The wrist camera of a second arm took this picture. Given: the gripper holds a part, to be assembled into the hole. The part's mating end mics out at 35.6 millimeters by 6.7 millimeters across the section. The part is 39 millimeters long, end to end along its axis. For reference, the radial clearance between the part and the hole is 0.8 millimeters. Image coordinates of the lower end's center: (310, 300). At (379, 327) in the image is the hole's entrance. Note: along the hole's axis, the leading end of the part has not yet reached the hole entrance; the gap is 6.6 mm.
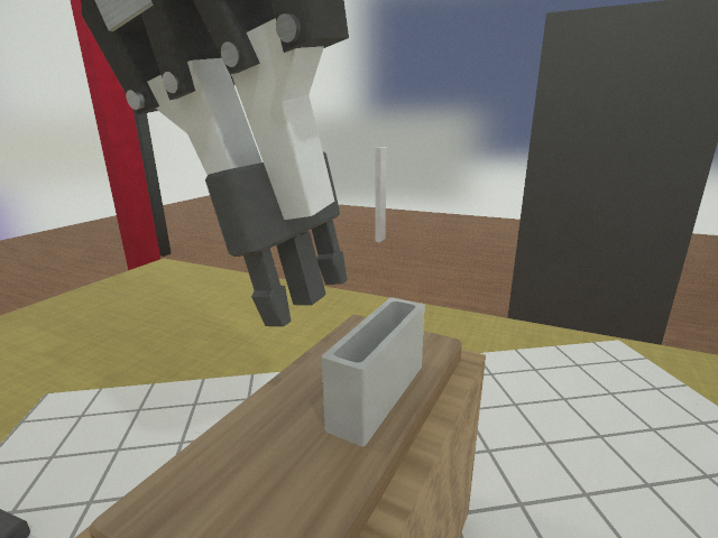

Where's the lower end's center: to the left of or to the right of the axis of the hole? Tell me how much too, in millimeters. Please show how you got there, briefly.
Lower end at (310, 300), hole at (379, 327)
Gap along the axis ≈ 6.6 mm
Pushed straight in, it lands at (311, 321)
Its miss has a component of 67.8 px left
Scale that way ≈ 3.51 px/mm
Offset = 67.8 / 3.51 = 19.3 mm
Answer: 19.3 mm left

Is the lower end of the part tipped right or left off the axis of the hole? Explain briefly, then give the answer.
Lower end at (310, 300)
20 mm back along its center line: (291, 233)
If it were straight, that would be at (306, 232)
The difference has a component of 15.2 px left
At about 3.73 px/mm, that's 15.2 / 3.73 = 4.1 mm
Its upper end leans asin(4.1 / 20) = 12° that way, so its lower end points right
Answer: right

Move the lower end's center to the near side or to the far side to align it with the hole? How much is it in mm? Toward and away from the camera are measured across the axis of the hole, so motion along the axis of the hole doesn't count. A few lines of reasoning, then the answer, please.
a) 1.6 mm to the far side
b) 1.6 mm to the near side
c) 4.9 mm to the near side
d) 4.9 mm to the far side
Lower end at (310, 300), hole at (379, 327)
Gap along the axis ≈ 6.6 mm
Pushed straight in, it lands at (311, 321)
Its miss has a component of 8.0 px to the far side
Scale that way ≈ 1.64 px/mm
Offset = 8.0 / 1.64 = 4.9 mm
Answer: c

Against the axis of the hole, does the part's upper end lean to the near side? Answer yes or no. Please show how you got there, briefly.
Lower end at (310, 300)
20 mm back along its center line: (291, 233)
If it were straight, that would be at (306, 232)
The difference has a component of 1.5 px to the far side
At about 1.02 px/mm, that's 1.5 / 1.02 = 1.5 mm
Its upper end leans asin(1.5 / 20) = 4° that way, so its lower end points to the near side
Answer: no

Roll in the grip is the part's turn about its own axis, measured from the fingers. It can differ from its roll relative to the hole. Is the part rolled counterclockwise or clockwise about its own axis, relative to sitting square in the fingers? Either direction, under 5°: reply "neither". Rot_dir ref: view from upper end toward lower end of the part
neither

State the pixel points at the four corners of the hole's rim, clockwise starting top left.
(331, 355), (393, 300), (417, 305), (360, 364)

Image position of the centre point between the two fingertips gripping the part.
(281, 214)

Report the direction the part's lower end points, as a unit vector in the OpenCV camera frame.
[0.22, 0.94, 0.27]
